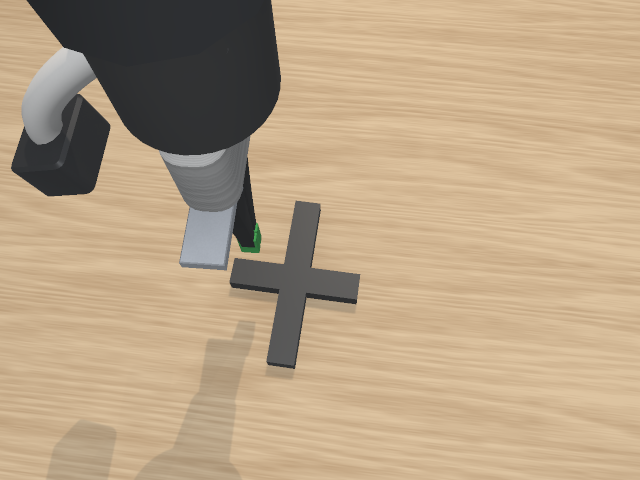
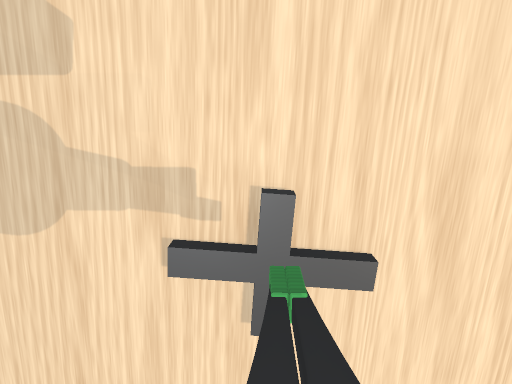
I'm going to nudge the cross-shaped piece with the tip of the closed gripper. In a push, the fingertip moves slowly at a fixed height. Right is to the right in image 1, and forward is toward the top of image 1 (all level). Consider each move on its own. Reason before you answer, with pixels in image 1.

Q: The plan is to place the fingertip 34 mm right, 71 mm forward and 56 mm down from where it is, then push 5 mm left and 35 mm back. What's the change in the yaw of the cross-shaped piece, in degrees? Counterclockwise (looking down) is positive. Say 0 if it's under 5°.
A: Center of mass: (295, 281)
Path: (311, 184) to (303, 227)
The line of the push goes through the center of mass.
That leaves almost no lever to turn it.
Answer: 0

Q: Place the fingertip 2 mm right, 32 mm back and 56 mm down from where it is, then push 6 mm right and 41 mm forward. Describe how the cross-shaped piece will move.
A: Center of mass: (295, 281)
Path: (262, 319) to (273, 262)
Looking along the push, its line passes 17 mm left of the center of mass.
Pushing on the left turns it clockwise.
Answer: It slides, and turns clockwise by about 25° (seen from above).

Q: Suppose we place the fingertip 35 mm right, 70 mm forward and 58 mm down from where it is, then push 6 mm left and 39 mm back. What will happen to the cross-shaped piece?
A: Center of mass: (295, 281)
Path: (312, 186) to (304, 234)
Looking along the push, its line passes 1 mm left of the center of mass.
That leaves almost no lever to turn it.
Answer: It slides along with almost no turn.

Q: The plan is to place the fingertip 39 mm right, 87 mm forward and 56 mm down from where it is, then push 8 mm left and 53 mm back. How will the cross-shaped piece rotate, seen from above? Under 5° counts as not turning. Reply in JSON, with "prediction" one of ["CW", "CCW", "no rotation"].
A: Center of mass: (295, 281)
Path: (317, 165) to (306, 229)
Looking along the push, its line passes 2 mm left of the center of mass.
That leaves almost no lever to turn it.
Answer: {"prediction": "no rotation"}

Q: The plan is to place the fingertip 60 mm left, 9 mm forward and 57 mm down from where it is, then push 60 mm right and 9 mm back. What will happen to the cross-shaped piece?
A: Center of mass: (295, 281)
Path: (178, 264) to (261, 275)
Looking along the push, its line passes 1 mm left of the center of mass.
That leaves almost no lever to turn it.
Answer: It slides along with almost no turn.

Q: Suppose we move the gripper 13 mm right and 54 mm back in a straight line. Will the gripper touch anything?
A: Path of the gripper's tip: (251, 244) to (270, 330)
Height above the table: 63 mm to 63 mm
Nothing is in the way.
Answer: No.

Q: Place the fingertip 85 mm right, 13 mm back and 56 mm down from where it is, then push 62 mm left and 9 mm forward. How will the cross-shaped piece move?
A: Center of mass: (295, 281)
Path: (385, 292) to (295, 280)
The line of the push goes through the center of mass.
That leaves almost no lever to turn it.
Answer: It slides along with almost no turn.

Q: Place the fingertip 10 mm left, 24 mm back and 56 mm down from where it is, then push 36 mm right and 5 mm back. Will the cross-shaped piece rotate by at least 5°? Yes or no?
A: Center of mass: (295, 281)
Path: (246, 307) to (298, 314)
Looking along the push, its line passes 24 mm right of the center of mass.
Pushing on the right turns it counterclockwise.
Answer: Yes
